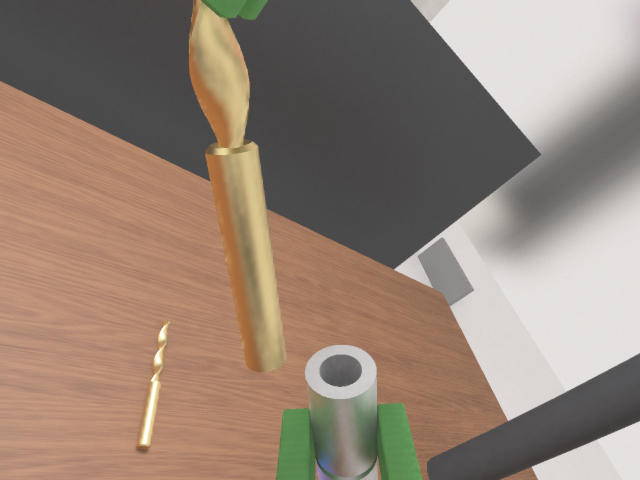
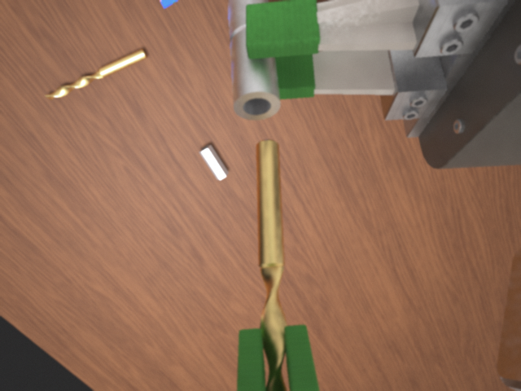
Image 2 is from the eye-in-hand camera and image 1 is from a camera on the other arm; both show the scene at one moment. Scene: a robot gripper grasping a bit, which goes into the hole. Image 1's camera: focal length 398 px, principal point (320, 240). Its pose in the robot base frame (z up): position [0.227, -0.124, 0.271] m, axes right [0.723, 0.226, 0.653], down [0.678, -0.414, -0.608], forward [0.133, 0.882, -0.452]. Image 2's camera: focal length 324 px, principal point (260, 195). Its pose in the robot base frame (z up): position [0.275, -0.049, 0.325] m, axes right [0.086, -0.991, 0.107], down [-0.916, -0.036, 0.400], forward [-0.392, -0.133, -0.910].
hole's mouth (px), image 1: (340, 369)
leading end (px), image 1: (266, 360)
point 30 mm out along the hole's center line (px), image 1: (332, 245)
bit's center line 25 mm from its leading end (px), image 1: (248, 250)
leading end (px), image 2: (267, 144)
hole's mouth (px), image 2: (257, 106)
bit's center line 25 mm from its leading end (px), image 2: (269, 210)
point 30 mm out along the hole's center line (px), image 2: (264, 194)
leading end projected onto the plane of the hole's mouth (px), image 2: (266, 130)
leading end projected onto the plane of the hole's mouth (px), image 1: (270, 380)
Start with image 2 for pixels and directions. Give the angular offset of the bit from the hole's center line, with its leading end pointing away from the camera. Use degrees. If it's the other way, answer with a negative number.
0
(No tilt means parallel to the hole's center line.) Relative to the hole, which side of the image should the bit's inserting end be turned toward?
Left
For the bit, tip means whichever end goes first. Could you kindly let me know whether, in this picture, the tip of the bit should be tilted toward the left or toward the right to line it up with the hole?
The tip should be tilted toward the left.
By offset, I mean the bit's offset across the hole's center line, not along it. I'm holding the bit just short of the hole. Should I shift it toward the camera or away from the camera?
I should shift it toward the camera.
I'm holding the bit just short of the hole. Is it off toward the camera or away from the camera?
It's off away from the camera.
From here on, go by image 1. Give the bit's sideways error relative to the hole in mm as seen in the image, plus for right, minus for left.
-15 mm
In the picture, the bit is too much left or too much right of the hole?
Too much left
